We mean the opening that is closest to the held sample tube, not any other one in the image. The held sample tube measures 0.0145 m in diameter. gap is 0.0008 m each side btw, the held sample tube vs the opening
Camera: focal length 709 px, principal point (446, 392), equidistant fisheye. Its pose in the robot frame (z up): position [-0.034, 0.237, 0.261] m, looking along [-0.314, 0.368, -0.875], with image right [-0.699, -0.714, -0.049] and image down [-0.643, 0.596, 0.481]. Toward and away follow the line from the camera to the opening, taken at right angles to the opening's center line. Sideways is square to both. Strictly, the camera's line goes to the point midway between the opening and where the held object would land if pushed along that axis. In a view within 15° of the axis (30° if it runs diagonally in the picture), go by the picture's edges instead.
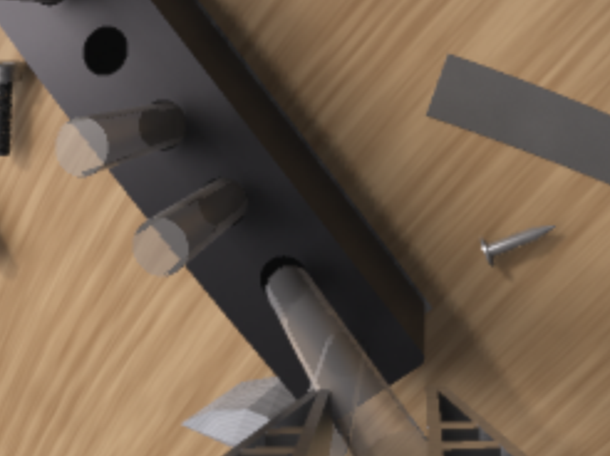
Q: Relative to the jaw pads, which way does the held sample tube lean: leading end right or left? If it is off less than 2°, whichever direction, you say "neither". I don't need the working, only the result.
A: left
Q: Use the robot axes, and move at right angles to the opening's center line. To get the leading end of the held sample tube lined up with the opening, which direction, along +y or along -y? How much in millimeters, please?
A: +y, 0.8 mm
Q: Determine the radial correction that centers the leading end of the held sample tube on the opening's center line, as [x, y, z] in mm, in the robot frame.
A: [2.3, 0.8, 0.1]
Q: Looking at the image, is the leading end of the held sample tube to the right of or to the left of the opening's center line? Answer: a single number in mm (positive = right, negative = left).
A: 2.4
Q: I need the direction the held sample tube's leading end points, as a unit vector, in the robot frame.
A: [0.31, 0.31, -0.90]
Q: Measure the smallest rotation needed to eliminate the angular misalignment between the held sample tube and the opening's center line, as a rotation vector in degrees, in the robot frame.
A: [-13, 17, 1]
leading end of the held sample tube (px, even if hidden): (288, 287)
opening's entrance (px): (284, 280)
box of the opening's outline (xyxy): [259, 255, 309, 304]
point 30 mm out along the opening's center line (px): (264, 311)
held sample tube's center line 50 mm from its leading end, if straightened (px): (253, 347)
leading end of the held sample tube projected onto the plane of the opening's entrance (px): (291, 283)
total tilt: 22°
